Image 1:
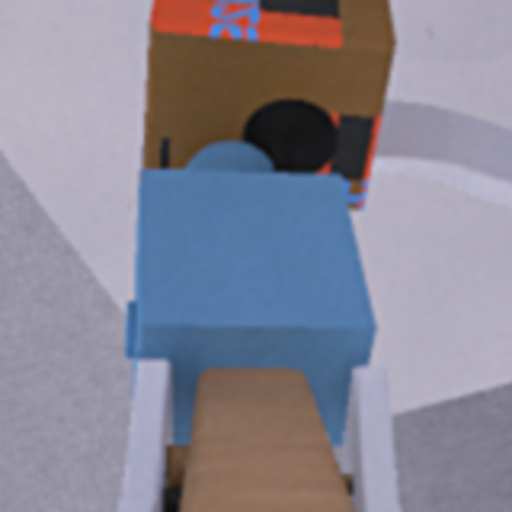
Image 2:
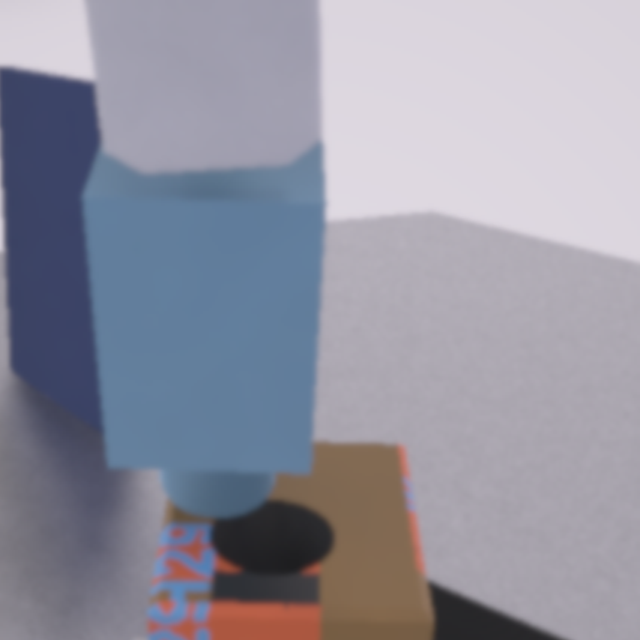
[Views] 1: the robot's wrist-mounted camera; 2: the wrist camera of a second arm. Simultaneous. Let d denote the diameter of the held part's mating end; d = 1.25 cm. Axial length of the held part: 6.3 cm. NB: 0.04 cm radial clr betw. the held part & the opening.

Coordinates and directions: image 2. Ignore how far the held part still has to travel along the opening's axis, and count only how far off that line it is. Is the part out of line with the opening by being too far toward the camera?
No
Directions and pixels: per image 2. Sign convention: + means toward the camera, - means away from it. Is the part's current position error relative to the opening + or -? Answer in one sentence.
The error is -.
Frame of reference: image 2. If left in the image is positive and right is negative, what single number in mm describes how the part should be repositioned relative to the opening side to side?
-5.9 mm
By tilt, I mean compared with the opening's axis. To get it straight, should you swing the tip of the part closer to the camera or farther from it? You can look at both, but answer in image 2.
closer
